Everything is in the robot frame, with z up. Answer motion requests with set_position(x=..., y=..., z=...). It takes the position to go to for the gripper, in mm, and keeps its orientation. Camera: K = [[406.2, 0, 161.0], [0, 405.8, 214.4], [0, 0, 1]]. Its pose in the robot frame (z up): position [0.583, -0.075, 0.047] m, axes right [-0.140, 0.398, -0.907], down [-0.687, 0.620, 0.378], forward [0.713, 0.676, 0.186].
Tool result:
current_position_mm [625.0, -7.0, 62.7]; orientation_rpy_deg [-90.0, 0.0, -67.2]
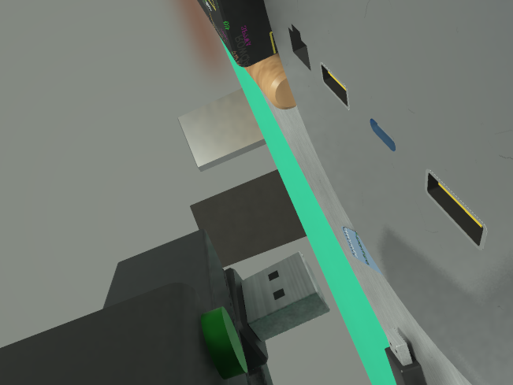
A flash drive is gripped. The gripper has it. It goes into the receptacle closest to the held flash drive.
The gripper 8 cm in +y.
set_position(x=625.0, y=73.0, z=62.7)
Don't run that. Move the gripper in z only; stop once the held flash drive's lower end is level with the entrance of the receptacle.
set_position(x=625.0, y=-7.0, z=40.5)
